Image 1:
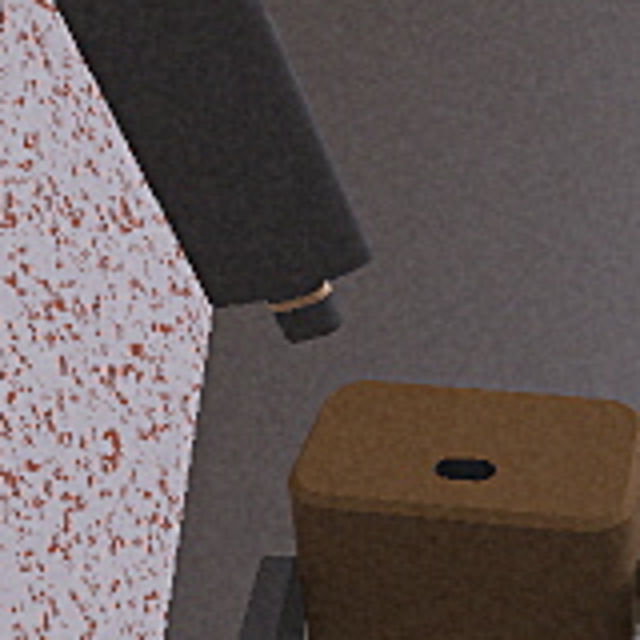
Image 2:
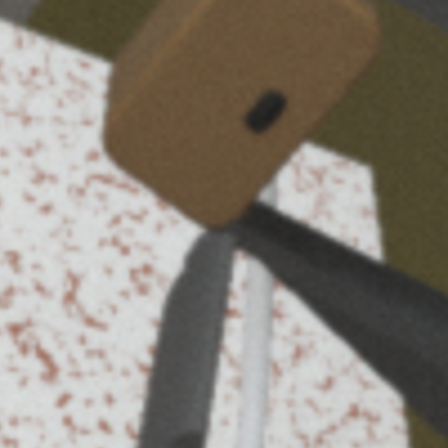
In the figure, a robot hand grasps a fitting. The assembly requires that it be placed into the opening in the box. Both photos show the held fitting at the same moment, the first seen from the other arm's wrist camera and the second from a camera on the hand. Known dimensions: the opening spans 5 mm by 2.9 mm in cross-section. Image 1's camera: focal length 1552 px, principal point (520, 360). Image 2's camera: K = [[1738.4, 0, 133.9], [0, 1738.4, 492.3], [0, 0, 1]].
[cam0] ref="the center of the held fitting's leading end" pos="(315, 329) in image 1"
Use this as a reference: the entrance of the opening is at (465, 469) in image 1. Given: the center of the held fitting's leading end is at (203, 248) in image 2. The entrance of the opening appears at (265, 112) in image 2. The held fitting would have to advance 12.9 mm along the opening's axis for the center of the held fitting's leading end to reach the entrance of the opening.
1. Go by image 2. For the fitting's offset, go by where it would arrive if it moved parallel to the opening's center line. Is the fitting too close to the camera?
No.
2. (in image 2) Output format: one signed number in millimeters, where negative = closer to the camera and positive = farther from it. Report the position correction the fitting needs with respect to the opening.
-8.7
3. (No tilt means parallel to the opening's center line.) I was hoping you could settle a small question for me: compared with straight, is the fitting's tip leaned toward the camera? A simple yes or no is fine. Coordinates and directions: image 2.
Yes
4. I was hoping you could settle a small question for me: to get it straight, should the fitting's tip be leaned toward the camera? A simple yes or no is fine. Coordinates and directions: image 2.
No
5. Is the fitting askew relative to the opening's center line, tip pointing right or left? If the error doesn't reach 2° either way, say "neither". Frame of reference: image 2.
Right
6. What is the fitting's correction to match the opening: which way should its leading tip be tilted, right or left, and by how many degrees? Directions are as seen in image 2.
Left, 8 degrees
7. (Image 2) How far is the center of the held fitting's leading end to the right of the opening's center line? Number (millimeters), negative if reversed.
-6.9
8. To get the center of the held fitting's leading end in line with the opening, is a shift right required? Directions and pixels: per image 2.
Yes
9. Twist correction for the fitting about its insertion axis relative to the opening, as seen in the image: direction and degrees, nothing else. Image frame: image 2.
clockwise 10°
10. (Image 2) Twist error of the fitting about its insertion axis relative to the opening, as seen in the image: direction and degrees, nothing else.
counterclockwise 10°
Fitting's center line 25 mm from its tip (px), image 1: (177, 39)
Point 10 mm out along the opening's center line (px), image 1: (460, 366)
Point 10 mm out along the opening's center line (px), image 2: (269, 148)
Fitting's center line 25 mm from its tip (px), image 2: (172, 430)
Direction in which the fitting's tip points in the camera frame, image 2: [0.14, -0.73, 0.66]
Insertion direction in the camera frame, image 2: [0.03, -0.54, 0.84]
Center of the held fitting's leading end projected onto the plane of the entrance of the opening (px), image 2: (203, 197)
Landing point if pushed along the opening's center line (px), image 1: (329, 463)
